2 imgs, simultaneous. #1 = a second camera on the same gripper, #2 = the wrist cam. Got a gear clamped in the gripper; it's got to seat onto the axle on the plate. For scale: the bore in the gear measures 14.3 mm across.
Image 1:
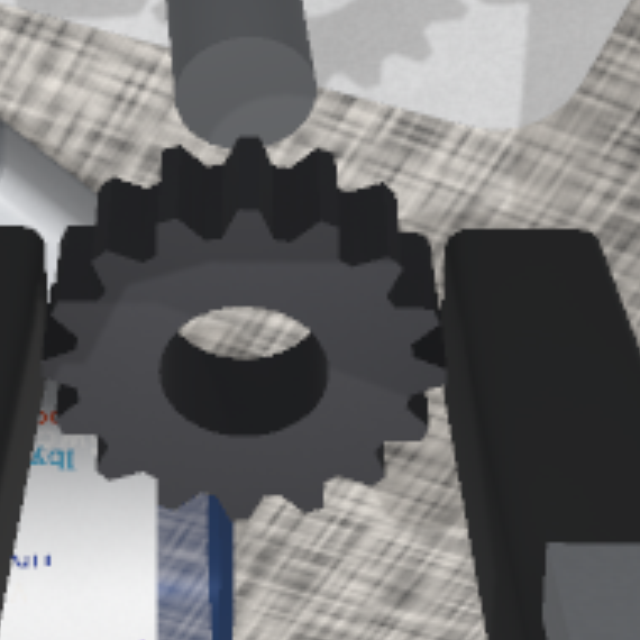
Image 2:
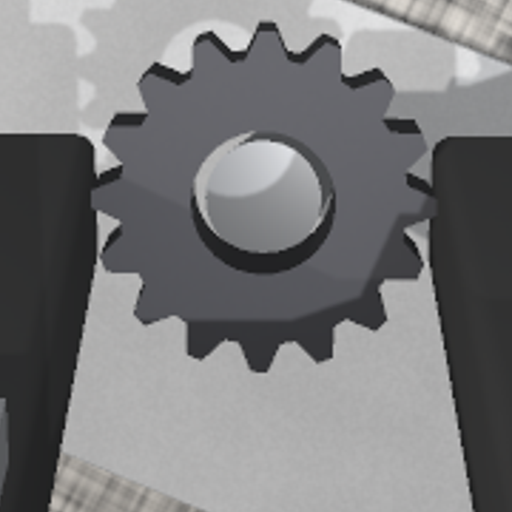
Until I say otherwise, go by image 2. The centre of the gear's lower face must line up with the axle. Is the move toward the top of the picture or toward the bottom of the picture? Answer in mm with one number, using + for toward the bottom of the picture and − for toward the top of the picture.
3.9
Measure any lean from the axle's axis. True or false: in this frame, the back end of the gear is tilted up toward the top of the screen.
False
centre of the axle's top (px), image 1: (245, 94)
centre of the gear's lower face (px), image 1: (244, 296)
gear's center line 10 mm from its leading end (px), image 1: (243, 369)
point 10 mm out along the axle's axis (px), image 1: (254, 161)
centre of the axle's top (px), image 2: (263, 198)
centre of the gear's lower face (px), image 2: (263, 185)
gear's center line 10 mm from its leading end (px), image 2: (263, 202)
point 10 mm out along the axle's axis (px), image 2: (255, 208)
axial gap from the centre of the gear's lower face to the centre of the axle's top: 23.9 mm
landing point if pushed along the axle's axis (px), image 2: (280, 165)
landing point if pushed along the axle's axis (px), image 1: (224, 127)
